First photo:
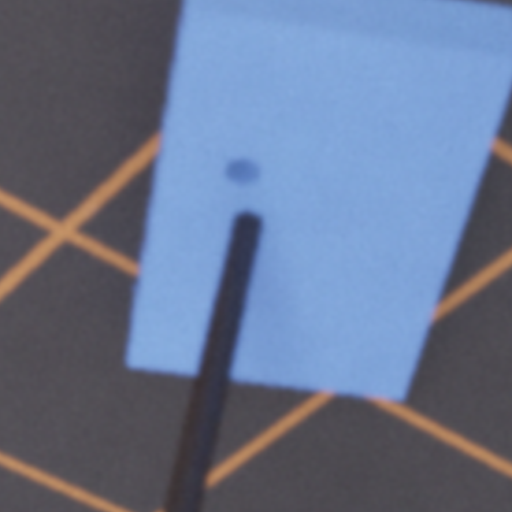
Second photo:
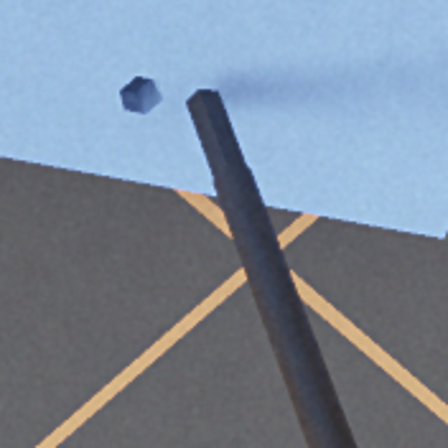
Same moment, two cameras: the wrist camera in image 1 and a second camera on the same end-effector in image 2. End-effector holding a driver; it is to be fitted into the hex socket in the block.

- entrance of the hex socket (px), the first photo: (242, 172)
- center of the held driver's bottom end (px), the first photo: (248, 219)
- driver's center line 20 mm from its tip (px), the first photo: (210, 388)
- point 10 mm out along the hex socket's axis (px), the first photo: (238, 256)
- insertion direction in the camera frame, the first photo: [0.01, -0.83, 0.56]
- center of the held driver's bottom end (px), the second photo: (204, 102)
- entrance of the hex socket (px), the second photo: (141, 95)
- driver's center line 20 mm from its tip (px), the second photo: (263, 261)
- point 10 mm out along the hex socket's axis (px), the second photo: (175, 157)
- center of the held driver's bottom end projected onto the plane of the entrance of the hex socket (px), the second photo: (198, 92)
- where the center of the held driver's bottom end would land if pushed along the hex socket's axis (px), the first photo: (249, 206)
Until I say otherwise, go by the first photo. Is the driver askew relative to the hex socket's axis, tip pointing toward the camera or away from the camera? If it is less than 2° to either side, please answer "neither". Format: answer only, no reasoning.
neither
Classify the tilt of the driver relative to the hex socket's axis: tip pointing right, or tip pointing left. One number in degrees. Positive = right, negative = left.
+7
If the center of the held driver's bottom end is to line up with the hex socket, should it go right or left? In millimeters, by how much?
0.8 mm left
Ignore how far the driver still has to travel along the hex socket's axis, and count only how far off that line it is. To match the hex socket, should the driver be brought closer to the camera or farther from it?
Closer
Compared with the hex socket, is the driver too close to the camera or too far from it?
Too far
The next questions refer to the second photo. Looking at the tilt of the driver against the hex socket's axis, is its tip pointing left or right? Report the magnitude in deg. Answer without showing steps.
6° right
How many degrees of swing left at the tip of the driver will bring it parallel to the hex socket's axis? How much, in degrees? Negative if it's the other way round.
+6
